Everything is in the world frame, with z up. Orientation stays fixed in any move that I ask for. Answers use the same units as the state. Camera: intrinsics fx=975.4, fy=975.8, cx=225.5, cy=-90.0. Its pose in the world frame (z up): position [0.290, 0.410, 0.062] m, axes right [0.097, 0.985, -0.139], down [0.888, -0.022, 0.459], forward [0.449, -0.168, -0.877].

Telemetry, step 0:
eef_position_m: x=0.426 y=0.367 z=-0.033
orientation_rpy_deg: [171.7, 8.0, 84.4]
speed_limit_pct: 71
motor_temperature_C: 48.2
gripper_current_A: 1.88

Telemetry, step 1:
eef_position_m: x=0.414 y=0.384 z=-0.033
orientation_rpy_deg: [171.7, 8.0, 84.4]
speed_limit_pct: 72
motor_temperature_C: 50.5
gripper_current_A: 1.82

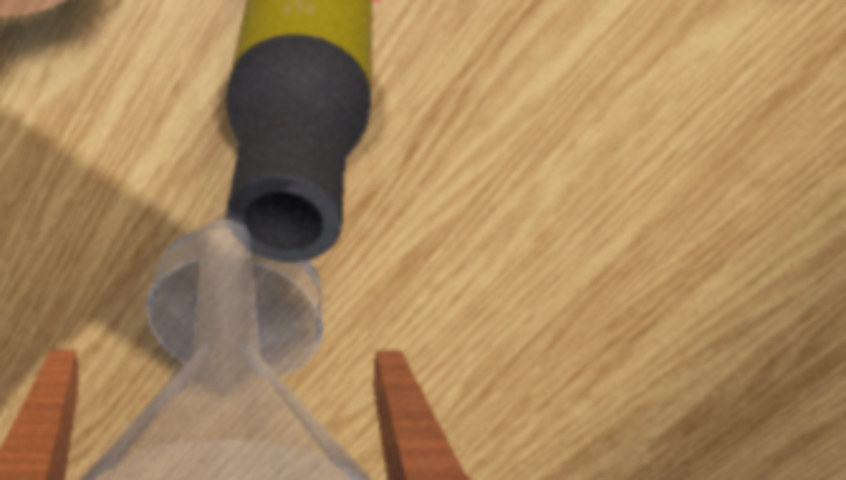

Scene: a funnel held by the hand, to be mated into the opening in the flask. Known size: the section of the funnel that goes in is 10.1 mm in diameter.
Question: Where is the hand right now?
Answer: x=0.414 y=0.384 z=-0.033
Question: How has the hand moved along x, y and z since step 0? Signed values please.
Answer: x=-0.012 y=0.017 z=0.000
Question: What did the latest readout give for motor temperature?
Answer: 50.5 C
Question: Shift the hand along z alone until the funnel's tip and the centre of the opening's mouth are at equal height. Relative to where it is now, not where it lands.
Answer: x=0.000 y=0.000 z=-0.006
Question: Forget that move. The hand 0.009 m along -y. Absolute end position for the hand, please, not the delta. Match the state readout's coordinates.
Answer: x=0.414 y=0.375 z=-0.033
